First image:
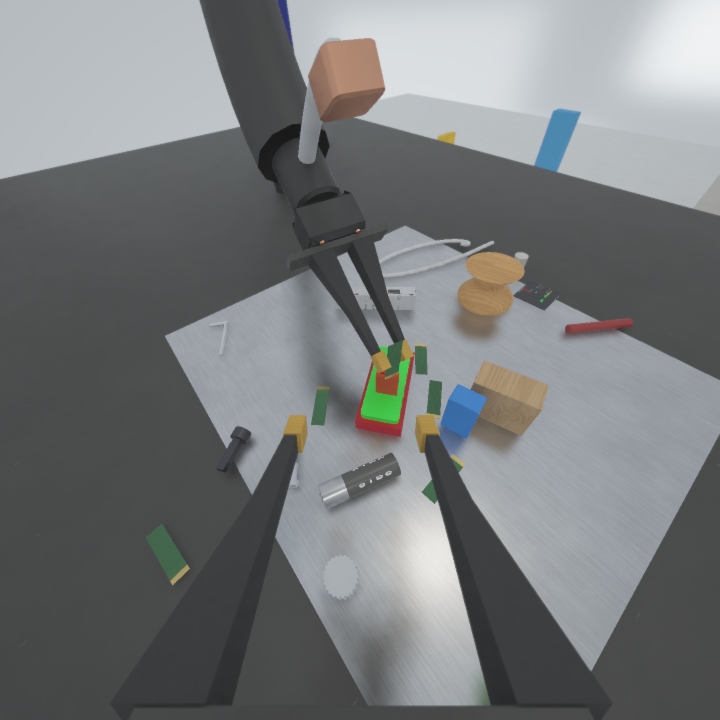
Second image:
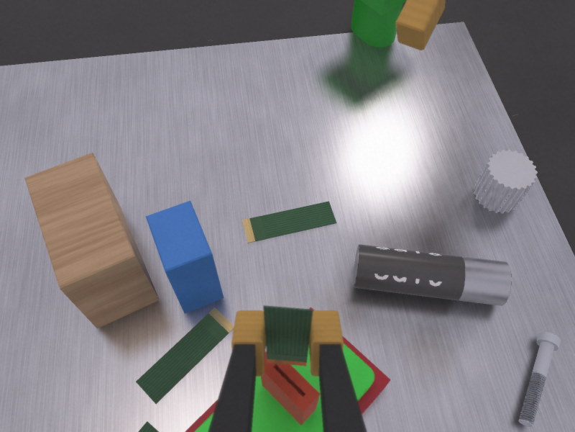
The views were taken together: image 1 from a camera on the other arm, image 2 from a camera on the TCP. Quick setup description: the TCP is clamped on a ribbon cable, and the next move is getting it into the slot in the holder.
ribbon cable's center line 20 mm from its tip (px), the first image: (393, 363)
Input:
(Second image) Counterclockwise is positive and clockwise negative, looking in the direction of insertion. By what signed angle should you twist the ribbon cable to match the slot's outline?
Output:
-40°
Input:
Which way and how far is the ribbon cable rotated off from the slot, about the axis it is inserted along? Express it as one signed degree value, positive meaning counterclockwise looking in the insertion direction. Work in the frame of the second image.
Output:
+40°
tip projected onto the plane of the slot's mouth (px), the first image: (391, 377)
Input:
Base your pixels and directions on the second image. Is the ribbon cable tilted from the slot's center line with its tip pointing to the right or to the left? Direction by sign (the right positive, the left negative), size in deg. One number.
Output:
0
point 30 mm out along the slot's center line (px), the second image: (290, 356)
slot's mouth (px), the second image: (289, 380)
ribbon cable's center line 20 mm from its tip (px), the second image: (287, 343)
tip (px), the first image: (391, 376)
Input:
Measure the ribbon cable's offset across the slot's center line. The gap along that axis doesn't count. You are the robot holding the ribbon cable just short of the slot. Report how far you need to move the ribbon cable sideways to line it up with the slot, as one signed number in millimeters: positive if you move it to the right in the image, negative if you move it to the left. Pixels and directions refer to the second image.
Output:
+1 mm
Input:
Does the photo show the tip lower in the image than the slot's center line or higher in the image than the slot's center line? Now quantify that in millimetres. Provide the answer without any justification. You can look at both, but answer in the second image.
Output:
5 mm higher
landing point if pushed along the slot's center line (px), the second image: (286, 364)
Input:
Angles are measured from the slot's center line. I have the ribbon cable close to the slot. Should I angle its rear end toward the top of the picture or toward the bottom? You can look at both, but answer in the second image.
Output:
Bottom
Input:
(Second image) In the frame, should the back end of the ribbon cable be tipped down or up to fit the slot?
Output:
down
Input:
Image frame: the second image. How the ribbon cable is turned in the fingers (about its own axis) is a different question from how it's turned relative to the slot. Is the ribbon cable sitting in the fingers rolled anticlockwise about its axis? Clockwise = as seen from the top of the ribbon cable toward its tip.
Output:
no
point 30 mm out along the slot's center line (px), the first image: (388, 353)
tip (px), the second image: (286, 363)
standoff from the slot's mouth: 1 mm
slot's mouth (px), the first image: (387, 374)
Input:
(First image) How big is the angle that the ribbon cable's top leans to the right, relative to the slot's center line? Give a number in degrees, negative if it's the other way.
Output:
+2
